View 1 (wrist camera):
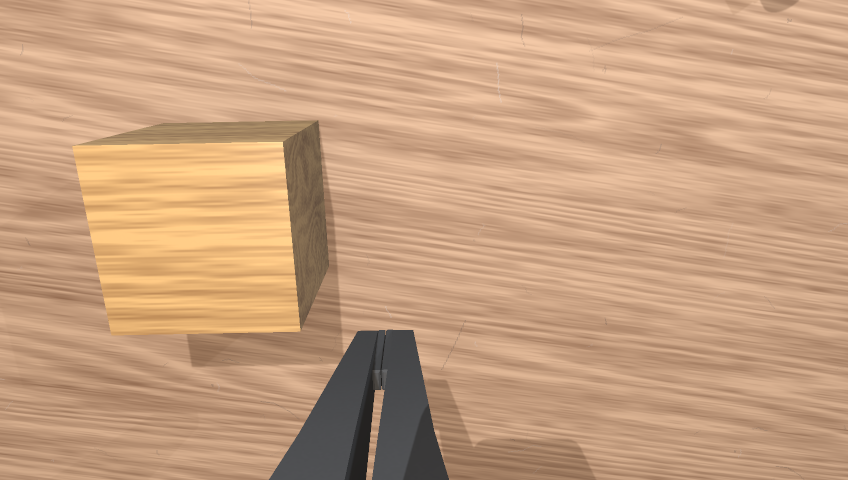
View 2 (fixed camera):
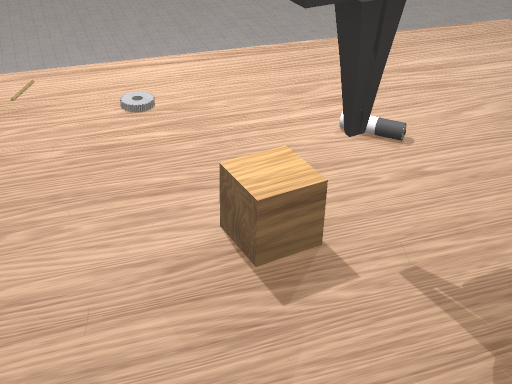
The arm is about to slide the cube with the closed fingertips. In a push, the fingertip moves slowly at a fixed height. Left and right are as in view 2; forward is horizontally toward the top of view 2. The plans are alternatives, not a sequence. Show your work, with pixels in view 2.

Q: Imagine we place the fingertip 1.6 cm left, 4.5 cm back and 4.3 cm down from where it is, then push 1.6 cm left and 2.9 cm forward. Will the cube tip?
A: Center of mass: (271, 204)
Path: (333, 215) to (308, 193)
The push is 4.3 cm up, and the edge of the base is 3.4 cm past the center of mass.
Tipping takes table friction over about 0.8, and most tables have less.
Answer: No

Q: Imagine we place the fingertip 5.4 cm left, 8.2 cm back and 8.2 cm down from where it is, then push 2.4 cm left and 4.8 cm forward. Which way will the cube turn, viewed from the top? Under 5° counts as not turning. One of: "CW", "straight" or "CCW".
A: Center of mass: (271, 204)
Path: (281, 289) to (247, 247)
Looking along the push, its line passes 2.6 cm left of the center of mass.
Pushing on the left turns it clockwise.
Answer: CW

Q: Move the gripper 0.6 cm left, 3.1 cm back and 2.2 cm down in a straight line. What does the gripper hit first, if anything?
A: Path of the gripper's tip: (354, 134) to (348, 180)
Height above the table: 8.6 cm to 6.4 cm
Nothing is in the way.
Answer: Nothing

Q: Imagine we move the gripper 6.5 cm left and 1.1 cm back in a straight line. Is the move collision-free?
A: Path of the gripper's tip: (354, 134) to (267, 139)
Height above the table: 8.6 cm to 8.6 cm
Nothing is in the way.
Answer: Yes.

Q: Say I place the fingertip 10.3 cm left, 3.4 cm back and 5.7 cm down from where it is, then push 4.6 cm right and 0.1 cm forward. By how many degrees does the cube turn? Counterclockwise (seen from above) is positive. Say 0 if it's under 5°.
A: Center of mass: (271, 204)
Path: (215, 220) to (276, 220)
Looking along the push, its line passes 2.0 cm right of the center of mass.
Pushing on the right turns it counterclockwise.
Answer: 25

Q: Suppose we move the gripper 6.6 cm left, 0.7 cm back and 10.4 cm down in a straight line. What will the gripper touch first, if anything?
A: Path of the gripper's tip: (354, 134) to (262, 249)
Height above the table: 8.6 cm to -1.8 cm
After 4.3 cm, a finger hits the cube at (316, 170).
Answer: The cube

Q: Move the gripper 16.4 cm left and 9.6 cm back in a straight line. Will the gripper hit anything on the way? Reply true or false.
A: Path of the gripper's tip: (354, 134) to (111, 201)
Height above the table: 8.6 cm to 8.6 cm
Nothing is in the way.
Answer: false

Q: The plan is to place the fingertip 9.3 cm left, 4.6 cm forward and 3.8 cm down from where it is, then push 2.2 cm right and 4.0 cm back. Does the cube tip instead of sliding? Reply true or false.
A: Center of mass: (271, 204)
Path: (231, 146) to (258, 171)
The push is 4.8 cm up, and the edge of the base is 3.0 cm past the center of mass.
Tipping takes table friction over about 0.6, and most tables have less.
Answer: false
